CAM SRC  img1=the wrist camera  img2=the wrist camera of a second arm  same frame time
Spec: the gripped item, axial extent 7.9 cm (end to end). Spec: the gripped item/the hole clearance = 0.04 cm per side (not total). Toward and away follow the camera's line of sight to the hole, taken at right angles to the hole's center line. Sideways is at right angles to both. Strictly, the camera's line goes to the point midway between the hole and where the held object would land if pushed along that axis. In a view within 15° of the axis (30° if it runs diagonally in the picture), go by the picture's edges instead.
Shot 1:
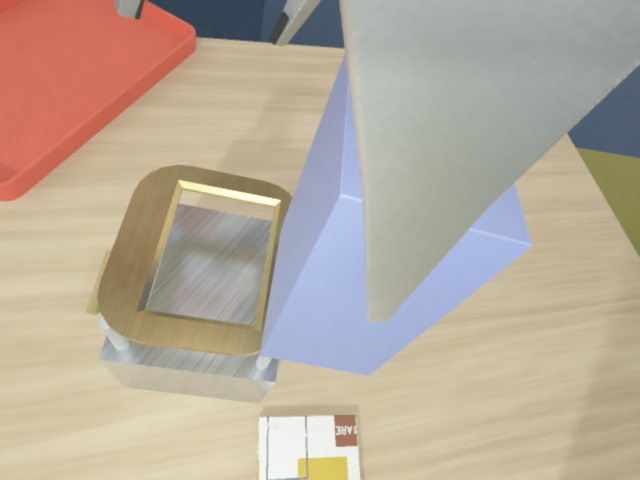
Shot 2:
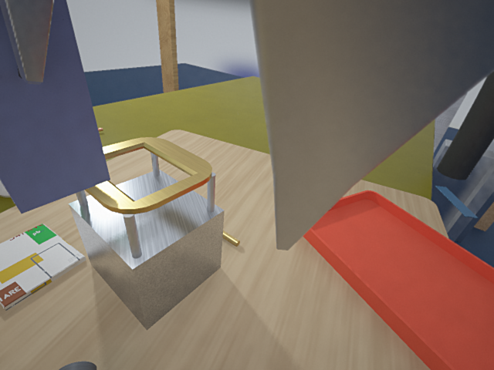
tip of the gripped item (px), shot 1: [321, 296]
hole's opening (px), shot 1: [216, 250]
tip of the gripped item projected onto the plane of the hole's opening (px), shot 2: [53, 181]
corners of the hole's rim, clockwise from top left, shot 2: [86, 160], [143, 143], [193, 172], [134, 198]
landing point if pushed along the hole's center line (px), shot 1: [316, 303]
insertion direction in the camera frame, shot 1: [-0.23, 0.47, 0.85]

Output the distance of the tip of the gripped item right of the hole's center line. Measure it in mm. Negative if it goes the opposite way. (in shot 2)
-42.0

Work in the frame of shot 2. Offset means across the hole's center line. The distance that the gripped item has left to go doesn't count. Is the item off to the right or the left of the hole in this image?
The left
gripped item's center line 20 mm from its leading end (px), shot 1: [339, 268]

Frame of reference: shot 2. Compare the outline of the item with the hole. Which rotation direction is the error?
Clockwise

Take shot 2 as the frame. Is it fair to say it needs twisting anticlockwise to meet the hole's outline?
Yes
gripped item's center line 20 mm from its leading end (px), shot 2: [33, 133]

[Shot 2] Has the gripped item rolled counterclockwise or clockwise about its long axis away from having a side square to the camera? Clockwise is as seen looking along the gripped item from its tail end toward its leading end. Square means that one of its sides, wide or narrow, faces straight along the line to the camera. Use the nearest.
counterclockwise
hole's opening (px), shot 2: [139, 166]
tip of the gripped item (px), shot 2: [48, 169]

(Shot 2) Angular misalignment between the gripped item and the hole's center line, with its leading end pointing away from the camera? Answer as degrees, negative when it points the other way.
+6

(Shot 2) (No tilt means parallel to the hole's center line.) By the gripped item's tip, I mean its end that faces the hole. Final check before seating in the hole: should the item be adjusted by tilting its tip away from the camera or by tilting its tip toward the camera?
It should be adjusted by tilting its tip 6° toward the camera.
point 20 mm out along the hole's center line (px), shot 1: [217, 223]

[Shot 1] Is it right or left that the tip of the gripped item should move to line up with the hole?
left
